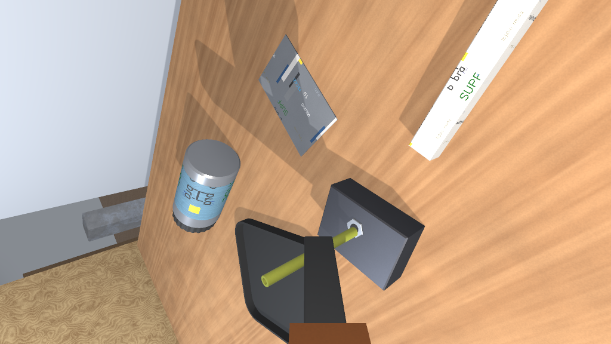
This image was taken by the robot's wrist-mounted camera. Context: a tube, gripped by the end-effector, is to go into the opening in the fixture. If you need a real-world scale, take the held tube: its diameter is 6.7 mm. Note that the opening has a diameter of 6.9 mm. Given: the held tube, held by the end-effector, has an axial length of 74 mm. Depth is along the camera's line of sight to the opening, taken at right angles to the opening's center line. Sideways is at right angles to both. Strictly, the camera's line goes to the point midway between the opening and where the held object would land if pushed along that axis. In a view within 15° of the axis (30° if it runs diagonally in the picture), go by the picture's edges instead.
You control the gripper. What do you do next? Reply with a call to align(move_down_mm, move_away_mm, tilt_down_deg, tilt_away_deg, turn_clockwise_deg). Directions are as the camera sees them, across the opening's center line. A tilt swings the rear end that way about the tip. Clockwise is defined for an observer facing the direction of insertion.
align(-1.7, -1.3, -1, -4, 0)
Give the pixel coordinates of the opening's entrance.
(354, 228)
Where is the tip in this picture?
(354, 231)
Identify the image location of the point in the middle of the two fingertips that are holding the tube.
(318, 251)
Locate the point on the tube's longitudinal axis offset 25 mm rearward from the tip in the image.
(328, 245)
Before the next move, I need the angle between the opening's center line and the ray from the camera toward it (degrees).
44
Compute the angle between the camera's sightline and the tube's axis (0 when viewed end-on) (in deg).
48
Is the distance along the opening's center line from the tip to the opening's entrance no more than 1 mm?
yes
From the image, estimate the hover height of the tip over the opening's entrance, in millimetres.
0
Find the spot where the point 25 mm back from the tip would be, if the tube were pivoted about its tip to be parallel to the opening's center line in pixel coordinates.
(329, 244)
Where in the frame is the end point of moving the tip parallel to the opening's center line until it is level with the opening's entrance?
(354, 231)
